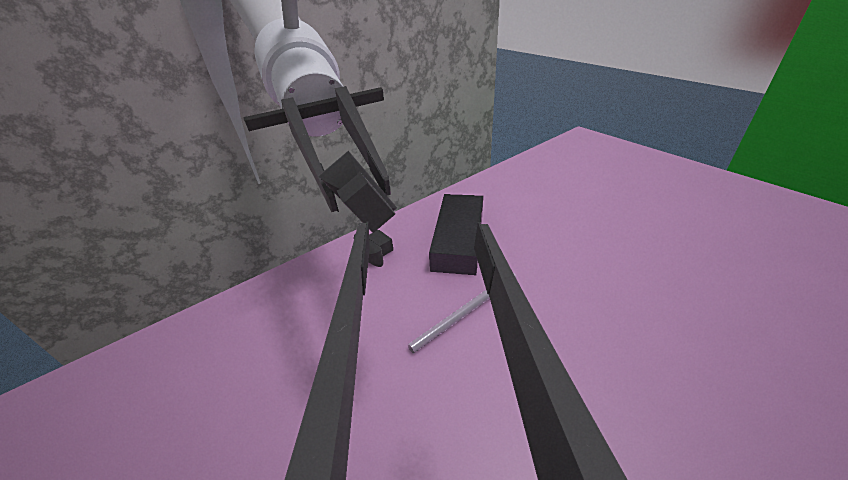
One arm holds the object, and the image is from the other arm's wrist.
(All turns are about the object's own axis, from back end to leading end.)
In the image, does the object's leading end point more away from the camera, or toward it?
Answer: Toward

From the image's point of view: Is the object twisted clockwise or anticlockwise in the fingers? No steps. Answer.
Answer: Anticlockwise
